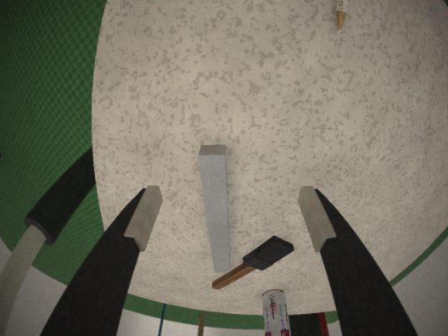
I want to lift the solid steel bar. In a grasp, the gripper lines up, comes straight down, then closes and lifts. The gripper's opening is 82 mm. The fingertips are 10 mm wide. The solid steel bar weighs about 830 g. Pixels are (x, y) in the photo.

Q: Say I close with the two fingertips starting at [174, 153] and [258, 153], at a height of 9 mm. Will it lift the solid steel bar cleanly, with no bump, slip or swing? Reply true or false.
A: false
